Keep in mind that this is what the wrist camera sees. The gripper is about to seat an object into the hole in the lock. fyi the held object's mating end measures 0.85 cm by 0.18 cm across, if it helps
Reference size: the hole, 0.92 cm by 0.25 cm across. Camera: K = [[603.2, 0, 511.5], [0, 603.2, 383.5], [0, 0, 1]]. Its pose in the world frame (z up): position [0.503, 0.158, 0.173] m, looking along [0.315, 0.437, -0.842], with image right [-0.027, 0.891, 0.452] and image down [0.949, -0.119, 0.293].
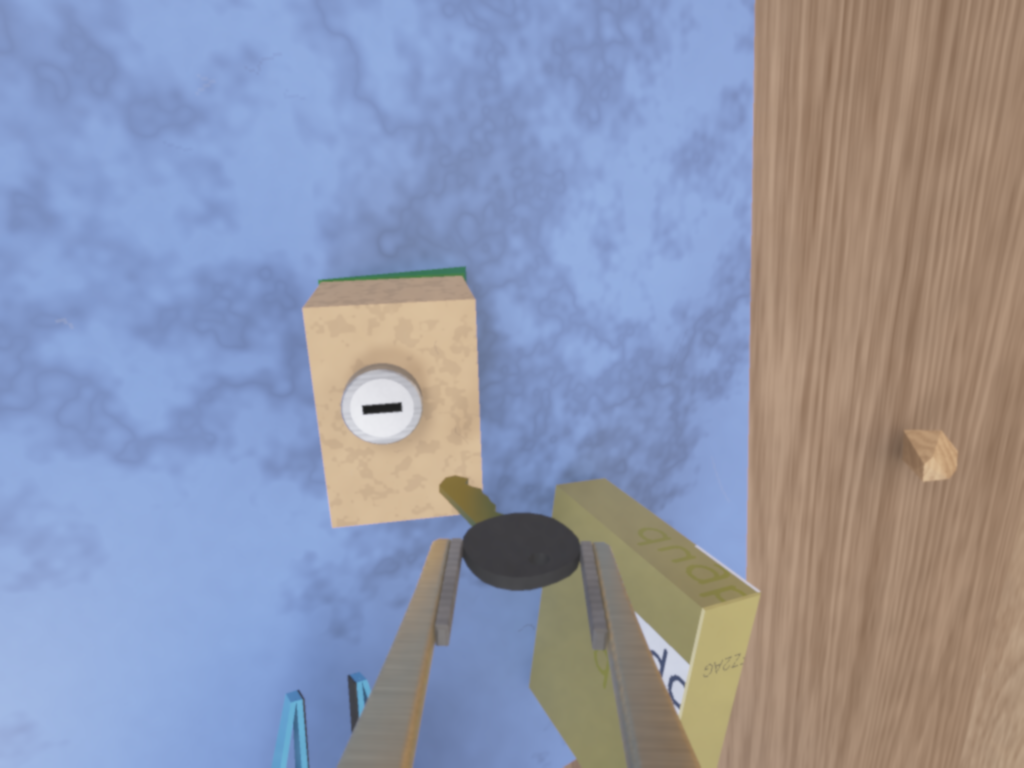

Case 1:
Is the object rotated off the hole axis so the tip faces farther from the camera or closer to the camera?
farther

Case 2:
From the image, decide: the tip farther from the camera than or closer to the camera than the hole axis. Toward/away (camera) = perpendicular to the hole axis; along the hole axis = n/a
farther

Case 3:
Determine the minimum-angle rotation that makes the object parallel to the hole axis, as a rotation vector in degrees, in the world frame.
[20, 2, 0]

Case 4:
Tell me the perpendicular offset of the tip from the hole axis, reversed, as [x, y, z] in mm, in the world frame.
[-17.8, -14.9, -4.3]

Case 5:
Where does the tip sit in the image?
(450, 479)

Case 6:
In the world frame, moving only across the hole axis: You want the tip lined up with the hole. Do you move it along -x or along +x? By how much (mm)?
17.8 mm -x

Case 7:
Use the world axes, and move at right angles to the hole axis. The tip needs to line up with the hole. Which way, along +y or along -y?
-y

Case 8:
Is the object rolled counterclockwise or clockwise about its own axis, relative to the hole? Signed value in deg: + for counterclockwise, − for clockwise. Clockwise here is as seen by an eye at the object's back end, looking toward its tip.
-2

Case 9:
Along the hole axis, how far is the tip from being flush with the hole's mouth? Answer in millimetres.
3.3 mm

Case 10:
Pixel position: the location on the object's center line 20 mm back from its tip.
(488, 516)

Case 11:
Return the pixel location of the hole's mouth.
(382, 408)

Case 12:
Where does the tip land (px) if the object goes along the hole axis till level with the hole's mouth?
(449, 473)

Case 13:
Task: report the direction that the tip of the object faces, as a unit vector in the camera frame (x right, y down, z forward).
[-0.49, -0.26, 0.83]

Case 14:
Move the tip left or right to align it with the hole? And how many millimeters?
15.0 mm left

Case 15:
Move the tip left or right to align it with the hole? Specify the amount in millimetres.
15.0 mm left

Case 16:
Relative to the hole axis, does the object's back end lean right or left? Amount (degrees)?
20° right

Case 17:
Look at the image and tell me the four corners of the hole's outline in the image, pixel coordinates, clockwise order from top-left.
(361, 404), (401, 401), (402, 411), (362, 415)
